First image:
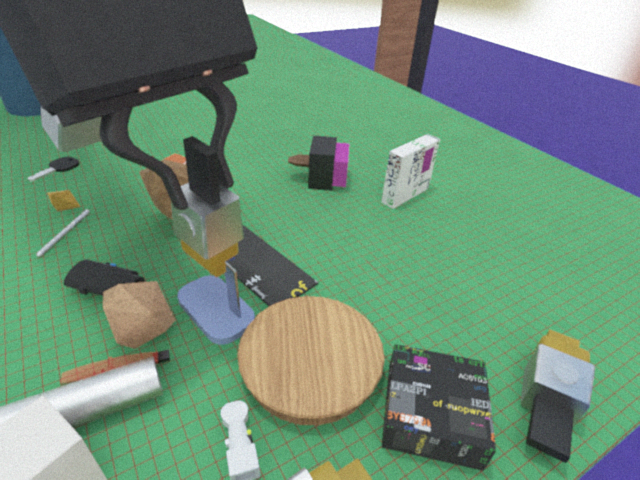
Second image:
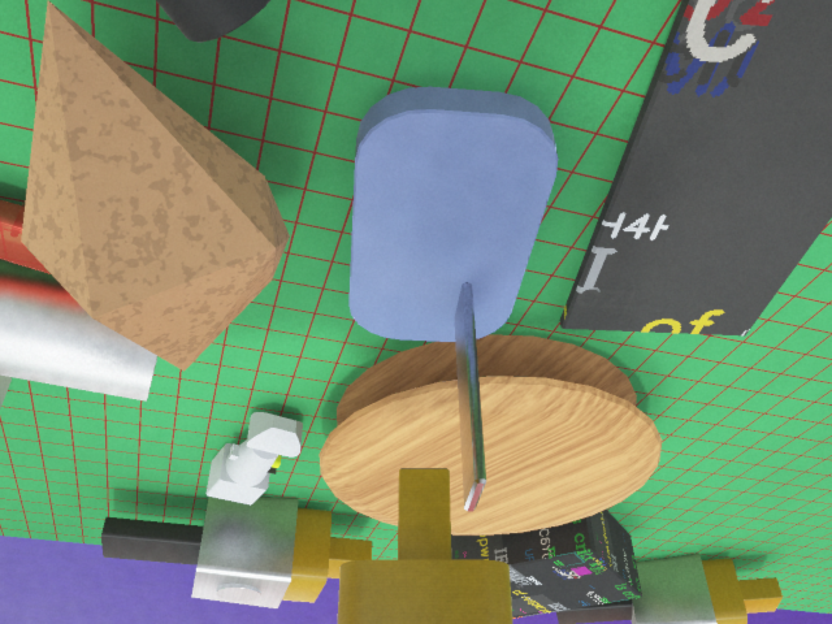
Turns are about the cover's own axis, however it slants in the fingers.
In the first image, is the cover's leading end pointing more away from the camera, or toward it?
away
